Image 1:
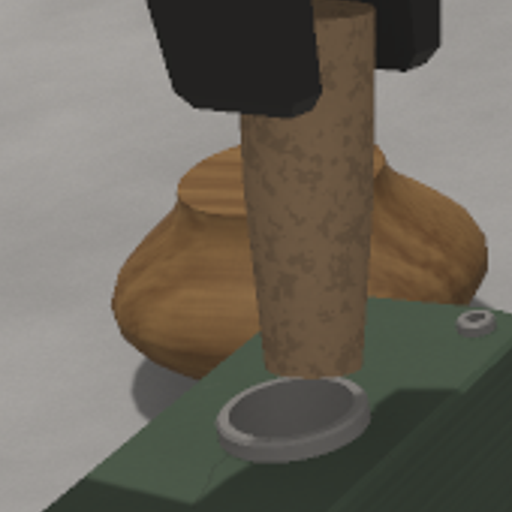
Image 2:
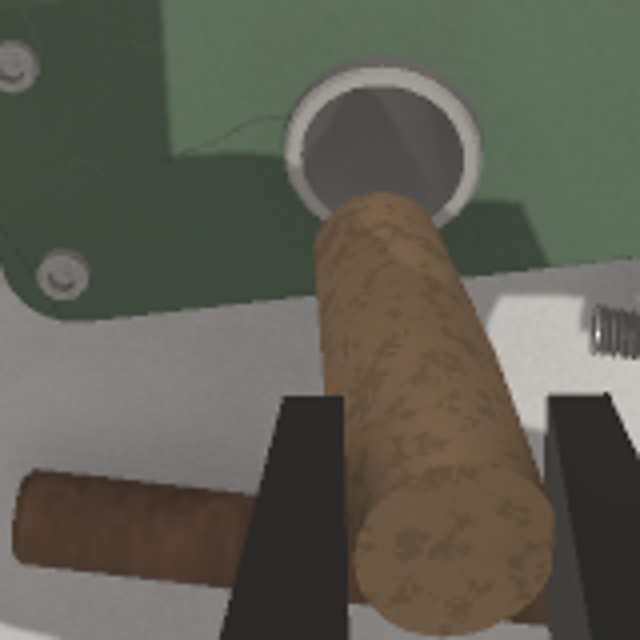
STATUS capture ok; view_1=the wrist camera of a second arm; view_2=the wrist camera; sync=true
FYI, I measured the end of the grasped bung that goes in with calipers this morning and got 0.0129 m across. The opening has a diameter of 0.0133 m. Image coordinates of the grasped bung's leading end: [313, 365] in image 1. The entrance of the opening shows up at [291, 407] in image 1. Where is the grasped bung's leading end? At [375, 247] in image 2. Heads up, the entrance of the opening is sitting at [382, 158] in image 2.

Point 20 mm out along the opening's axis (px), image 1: [256, 228]
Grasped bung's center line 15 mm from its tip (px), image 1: [309, 219]
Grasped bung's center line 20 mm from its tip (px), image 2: [417, 403]
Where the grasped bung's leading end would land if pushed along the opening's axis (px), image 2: [380, 207]
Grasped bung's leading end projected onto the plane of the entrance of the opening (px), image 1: [323, 416]
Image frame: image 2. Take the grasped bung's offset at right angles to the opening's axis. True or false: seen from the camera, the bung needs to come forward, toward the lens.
True
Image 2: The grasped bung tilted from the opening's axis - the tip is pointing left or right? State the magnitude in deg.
12° left
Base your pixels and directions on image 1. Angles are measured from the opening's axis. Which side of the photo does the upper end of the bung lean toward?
The right.
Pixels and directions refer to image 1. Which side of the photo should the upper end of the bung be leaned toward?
The left.
